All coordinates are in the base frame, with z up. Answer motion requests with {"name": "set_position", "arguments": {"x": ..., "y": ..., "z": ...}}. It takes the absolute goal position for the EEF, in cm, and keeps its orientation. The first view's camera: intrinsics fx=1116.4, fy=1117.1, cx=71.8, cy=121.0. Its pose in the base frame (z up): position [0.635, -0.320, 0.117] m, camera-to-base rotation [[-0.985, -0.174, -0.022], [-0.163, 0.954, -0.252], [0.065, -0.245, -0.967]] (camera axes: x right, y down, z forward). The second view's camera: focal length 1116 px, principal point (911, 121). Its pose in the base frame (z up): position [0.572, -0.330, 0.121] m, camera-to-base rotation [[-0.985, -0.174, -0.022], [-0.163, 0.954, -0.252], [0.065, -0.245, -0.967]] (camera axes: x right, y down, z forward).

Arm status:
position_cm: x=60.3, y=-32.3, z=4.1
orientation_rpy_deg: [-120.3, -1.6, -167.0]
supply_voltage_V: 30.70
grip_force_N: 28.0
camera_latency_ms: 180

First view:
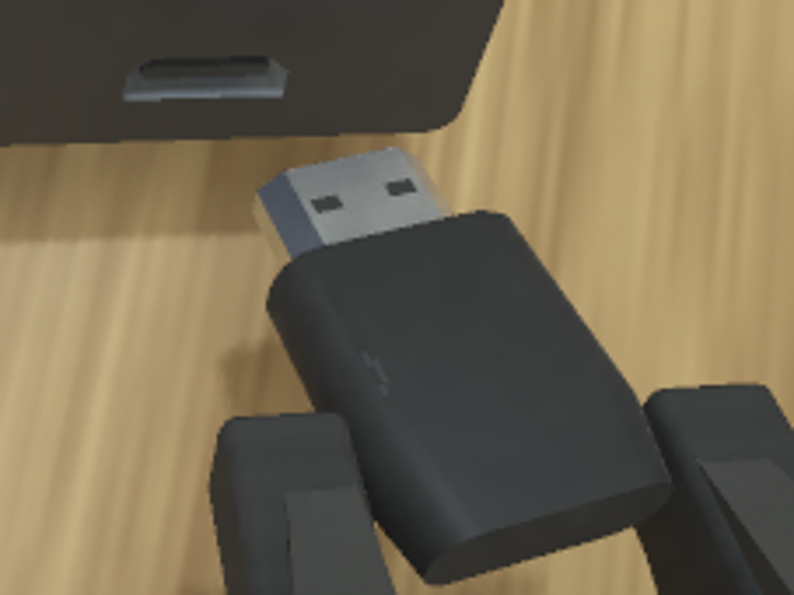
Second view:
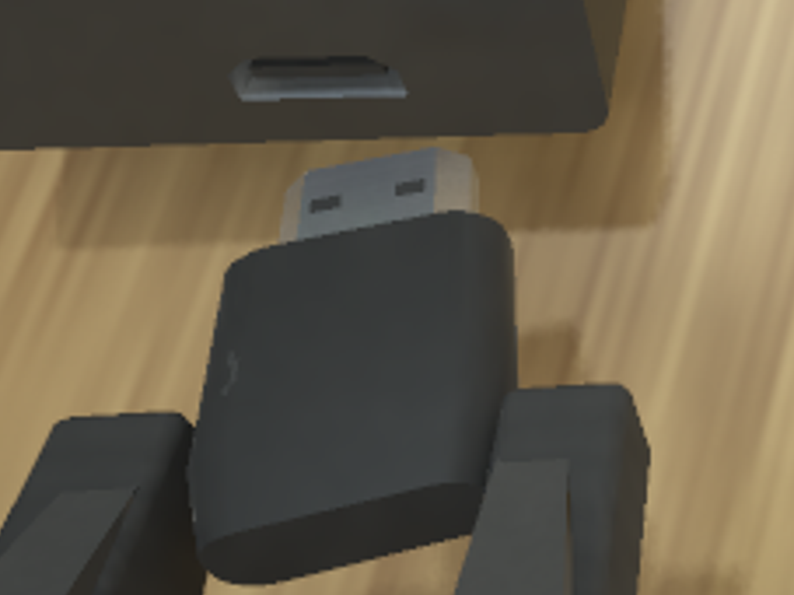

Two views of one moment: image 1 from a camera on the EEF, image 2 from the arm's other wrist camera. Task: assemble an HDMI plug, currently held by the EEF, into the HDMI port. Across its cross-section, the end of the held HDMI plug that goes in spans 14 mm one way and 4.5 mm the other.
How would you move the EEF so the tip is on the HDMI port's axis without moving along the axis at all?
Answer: {"name": "set_position", "arguments": {"x": 61.1, "y": -32.1, "z": 4.1}}
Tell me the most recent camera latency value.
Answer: 180 ms
